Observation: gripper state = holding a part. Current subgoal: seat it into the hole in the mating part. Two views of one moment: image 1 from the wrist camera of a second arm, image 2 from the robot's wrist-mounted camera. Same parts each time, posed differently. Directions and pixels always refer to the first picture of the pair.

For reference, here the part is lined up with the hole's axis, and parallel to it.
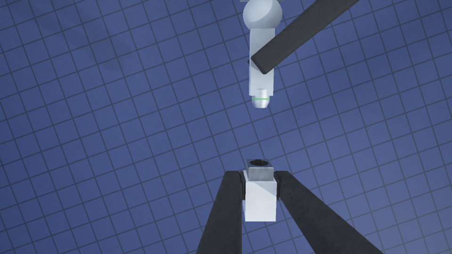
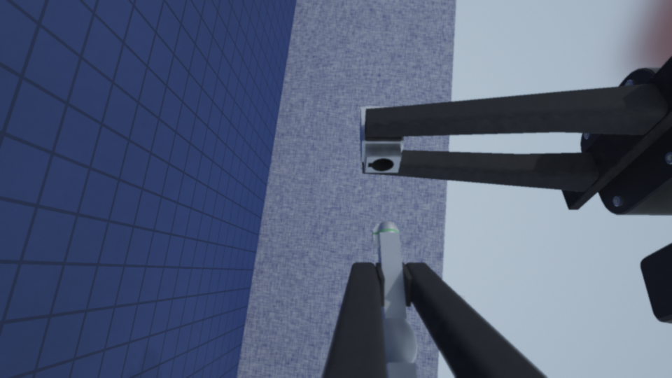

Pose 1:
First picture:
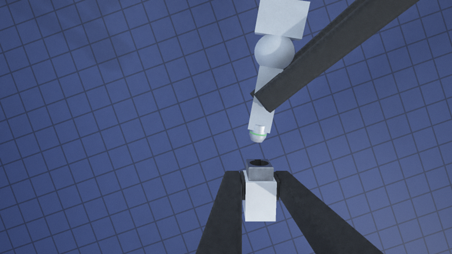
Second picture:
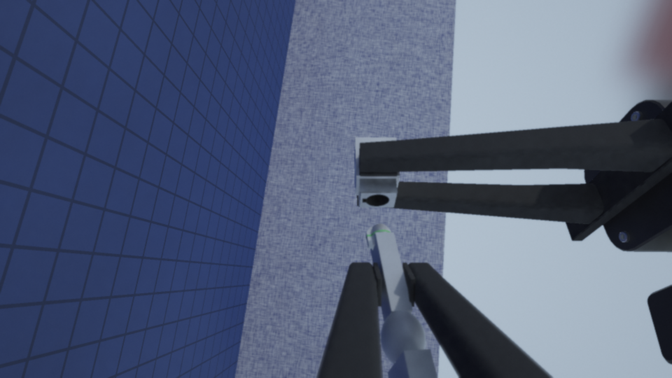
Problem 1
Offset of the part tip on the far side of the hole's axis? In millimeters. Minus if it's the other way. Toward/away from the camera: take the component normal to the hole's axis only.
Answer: 0

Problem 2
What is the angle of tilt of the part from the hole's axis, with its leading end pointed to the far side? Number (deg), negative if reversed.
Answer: 5.0

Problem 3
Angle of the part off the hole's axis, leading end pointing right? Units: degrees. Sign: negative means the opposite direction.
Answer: -9.7

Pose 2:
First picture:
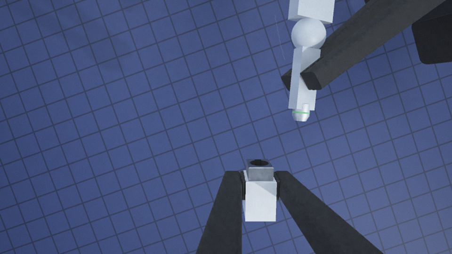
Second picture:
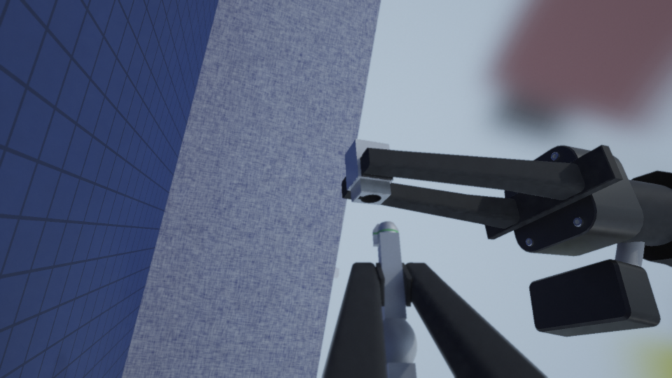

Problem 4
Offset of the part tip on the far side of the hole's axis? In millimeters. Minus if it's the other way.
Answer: 10

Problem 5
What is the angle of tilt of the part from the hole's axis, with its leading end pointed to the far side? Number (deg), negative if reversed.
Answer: -5.4

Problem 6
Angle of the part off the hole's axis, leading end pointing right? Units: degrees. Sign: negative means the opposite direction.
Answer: -3.3

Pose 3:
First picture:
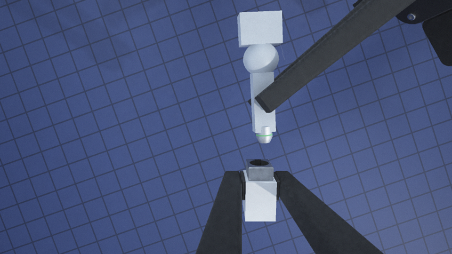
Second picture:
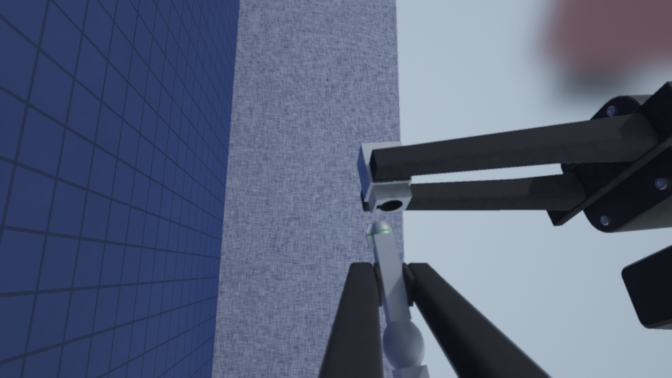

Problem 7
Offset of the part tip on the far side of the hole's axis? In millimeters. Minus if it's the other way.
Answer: 9

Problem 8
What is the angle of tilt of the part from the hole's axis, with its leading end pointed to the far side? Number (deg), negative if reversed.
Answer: 0.6

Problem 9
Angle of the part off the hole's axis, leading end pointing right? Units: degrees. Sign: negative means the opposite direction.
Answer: 3.8

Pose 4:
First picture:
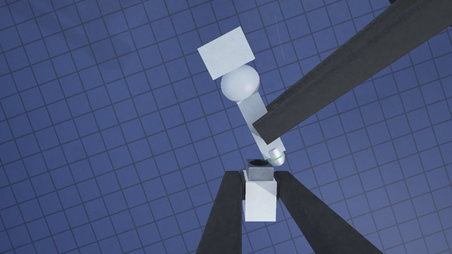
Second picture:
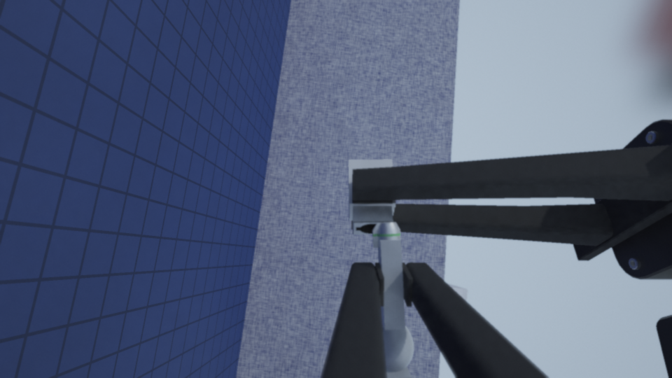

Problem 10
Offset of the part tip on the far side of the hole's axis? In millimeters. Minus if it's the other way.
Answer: -4

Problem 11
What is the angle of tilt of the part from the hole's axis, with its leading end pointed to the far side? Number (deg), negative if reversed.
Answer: 7.4

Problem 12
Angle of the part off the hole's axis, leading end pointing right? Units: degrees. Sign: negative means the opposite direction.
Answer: 25.8
